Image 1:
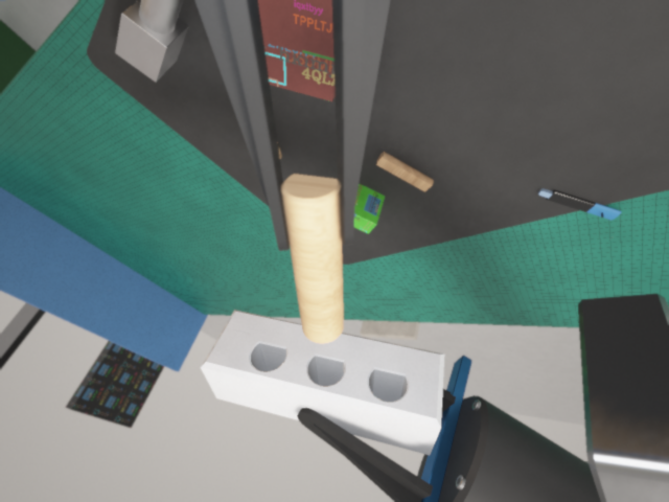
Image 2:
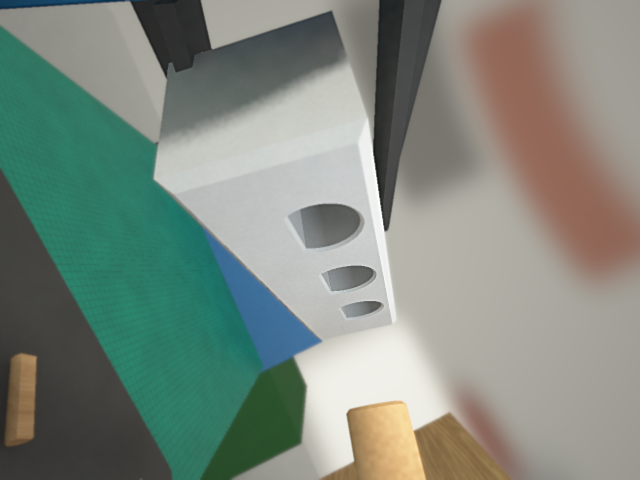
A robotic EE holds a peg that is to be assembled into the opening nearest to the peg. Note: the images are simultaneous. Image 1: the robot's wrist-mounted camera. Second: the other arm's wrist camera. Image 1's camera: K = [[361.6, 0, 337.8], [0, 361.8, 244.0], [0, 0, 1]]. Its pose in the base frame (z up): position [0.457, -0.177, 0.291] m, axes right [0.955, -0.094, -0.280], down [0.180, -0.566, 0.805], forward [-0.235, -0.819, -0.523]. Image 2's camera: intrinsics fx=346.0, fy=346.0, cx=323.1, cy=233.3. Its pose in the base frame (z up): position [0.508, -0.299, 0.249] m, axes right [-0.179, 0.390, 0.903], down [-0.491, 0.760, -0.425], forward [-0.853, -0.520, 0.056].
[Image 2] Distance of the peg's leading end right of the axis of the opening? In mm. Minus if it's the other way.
0.1
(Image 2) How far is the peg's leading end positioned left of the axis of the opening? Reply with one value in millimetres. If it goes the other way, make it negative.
-0.1
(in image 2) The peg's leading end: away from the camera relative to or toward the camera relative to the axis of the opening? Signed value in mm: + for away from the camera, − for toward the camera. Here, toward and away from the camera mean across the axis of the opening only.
-0.2
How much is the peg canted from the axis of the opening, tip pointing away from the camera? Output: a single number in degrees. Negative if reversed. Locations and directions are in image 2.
0
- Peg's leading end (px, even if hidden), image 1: (323, 326)
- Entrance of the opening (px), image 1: (326, 367)
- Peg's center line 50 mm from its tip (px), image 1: (314, 221)
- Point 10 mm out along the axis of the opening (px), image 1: (325, 354)
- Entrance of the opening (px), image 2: (343, 281)
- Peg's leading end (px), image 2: (369, 406)
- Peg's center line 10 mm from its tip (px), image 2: (381, 462)
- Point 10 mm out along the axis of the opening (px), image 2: (351, 318)
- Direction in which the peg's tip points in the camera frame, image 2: [-0.16, -0.84, 0.52]
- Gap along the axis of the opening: 29.7 mm
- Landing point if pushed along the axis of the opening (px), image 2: (344, 280)
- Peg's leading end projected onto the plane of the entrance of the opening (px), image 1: (326, 367)
